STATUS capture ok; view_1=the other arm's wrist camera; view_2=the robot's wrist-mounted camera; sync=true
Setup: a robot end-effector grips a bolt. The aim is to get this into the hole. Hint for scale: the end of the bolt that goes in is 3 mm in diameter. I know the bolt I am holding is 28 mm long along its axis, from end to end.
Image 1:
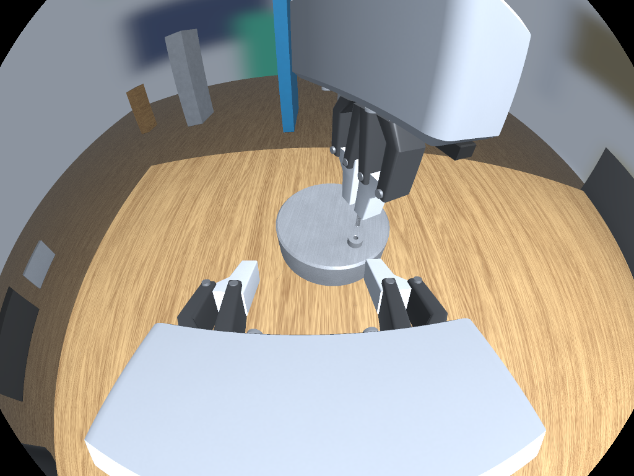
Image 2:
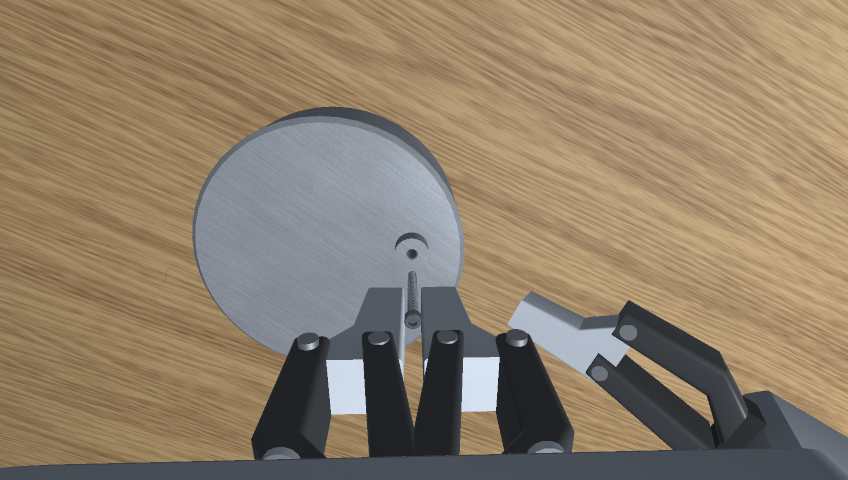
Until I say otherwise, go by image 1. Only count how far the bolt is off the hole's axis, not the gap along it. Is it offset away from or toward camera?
Toward

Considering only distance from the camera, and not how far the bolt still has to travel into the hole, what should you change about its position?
Move it farther from the camera
